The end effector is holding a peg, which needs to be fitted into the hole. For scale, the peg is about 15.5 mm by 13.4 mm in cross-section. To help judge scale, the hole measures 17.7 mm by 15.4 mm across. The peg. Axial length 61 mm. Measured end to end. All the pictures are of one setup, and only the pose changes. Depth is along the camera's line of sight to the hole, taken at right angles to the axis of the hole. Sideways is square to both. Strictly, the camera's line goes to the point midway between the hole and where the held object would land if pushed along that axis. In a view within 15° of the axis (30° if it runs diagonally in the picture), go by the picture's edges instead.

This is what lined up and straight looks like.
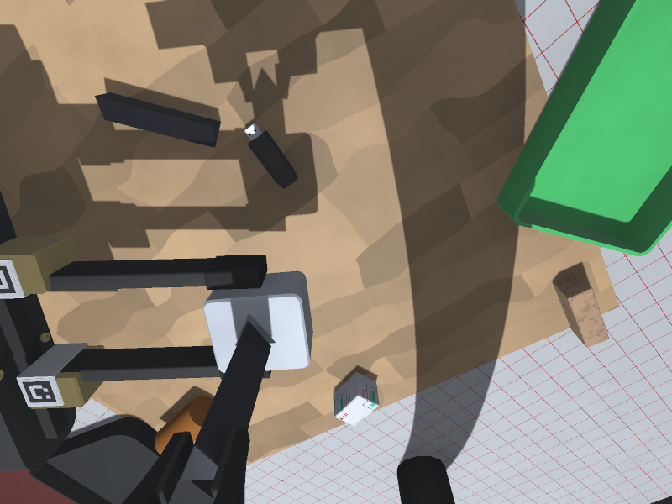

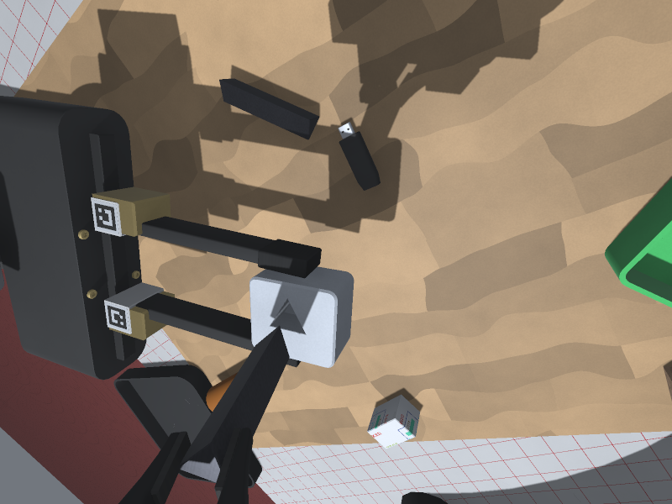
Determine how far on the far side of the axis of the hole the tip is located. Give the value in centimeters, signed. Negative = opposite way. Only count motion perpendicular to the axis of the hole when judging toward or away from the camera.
0.5
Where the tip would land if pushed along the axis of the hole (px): (286, 330)
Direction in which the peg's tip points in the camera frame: [0.15, -0.33, 0.93]
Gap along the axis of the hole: 1.0 cm

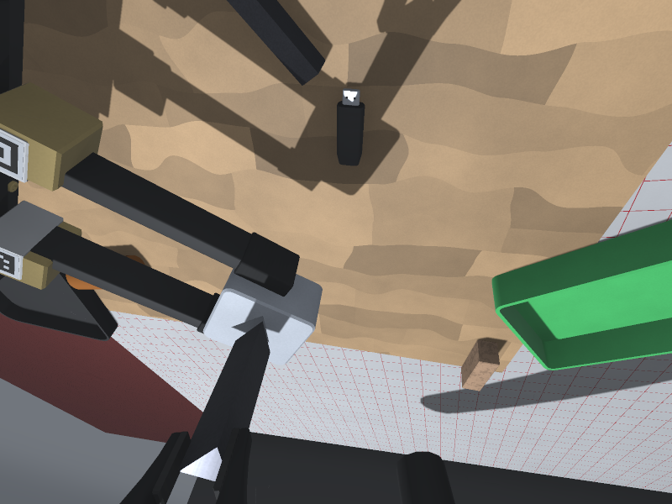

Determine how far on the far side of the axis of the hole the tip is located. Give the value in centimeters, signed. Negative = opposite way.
-0.2

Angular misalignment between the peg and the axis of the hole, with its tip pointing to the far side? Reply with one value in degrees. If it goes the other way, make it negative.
20
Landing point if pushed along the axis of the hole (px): (259, 327)
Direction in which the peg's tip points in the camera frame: [0.01, -0.37, 0.93]
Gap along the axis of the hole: 0.5 cm
